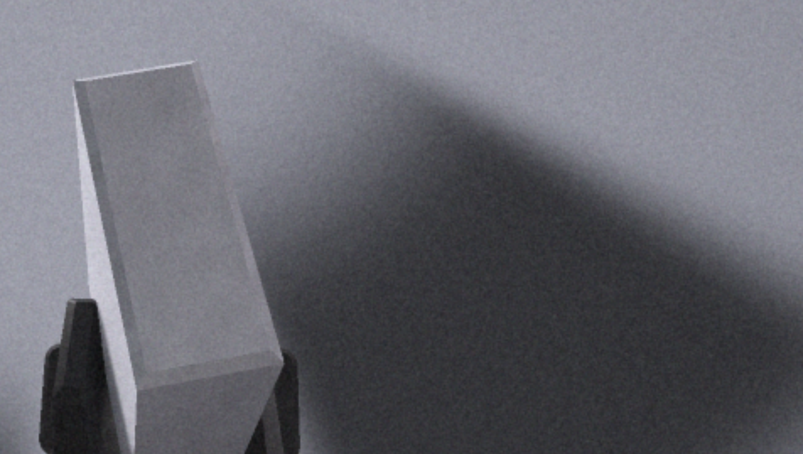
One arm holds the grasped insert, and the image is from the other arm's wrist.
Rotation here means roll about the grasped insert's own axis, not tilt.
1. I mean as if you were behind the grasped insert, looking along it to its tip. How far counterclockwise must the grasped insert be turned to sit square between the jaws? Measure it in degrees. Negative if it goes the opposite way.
15
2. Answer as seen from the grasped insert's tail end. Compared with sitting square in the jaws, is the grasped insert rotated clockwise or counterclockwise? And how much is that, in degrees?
15° clockwise
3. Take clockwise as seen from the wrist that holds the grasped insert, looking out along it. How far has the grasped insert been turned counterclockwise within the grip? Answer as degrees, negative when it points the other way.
-15
